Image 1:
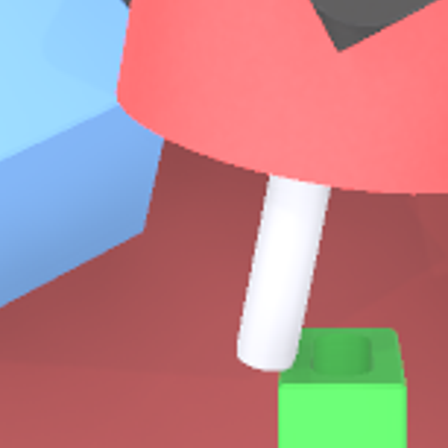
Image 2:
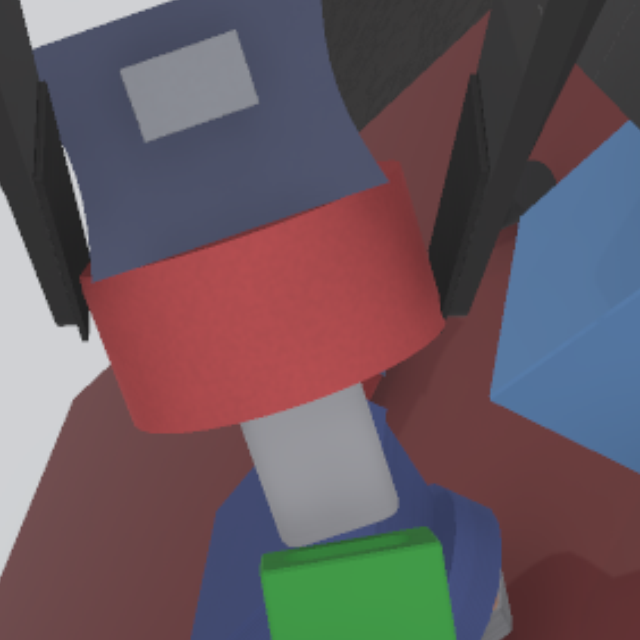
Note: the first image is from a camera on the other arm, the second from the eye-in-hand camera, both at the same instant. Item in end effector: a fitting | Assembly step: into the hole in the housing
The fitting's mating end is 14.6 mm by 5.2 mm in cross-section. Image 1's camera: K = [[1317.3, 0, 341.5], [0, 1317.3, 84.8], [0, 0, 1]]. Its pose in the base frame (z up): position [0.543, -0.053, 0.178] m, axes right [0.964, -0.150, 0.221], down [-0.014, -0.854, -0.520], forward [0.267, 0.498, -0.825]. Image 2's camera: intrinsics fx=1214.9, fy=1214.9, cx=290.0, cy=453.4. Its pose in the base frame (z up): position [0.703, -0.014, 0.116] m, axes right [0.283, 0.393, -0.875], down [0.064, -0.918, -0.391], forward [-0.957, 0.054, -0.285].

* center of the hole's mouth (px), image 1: [342, 353]
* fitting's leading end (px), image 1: [268, 337]
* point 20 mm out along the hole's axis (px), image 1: [342, 132]
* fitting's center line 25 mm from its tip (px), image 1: [322, 70]
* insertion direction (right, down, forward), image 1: [0.00, 1.00, 0.05]
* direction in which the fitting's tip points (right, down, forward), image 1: [-0.20, 0.96, 0.21]
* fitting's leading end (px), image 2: [341, 525]
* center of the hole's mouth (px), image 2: [347, 547]
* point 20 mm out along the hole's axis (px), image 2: [318, 373]
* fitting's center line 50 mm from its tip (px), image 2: [200, 108]
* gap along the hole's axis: 1 mm
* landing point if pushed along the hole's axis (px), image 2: [343, 537]
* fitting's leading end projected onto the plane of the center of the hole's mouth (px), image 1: [268, 353]
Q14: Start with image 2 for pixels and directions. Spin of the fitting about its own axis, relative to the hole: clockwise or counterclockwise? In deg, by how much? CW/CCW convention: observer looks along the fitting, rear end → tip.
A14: 0 degrees
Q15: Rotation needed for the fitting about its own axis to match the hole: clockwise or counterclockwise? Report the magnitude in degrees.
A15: 0 degrees
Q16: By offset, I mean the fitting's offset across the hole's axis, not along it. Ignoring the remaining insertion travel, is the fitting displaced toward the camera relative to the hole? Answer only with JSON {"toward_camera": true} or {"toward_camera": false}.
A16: {"toward_camera": false}
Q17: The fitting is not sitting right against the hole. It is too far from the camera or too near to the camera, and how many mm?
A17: Too far from the camera, by 7 mm.
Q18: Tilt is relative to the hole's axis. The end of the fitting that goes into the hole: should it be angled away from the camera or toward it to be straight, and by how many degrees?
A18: Toward the camera, 12°
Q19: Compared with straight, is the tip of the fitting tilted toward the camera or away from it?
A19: The tip is tilted 12° away from the camera.
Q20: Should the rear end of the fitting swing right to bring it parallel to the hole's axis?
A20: yes
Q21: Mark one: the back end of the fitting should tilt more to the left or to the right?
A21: right
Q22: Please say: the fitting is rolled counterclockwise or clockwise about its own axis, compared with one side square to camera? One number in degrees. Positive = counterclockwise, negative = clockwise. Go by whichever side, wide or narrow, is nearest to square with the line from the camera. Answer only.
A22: -1
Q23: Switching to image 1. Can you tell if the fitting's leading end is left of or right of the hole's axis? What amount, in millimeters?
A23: left, 7 mm
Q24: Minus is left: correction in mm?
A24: 7 mm
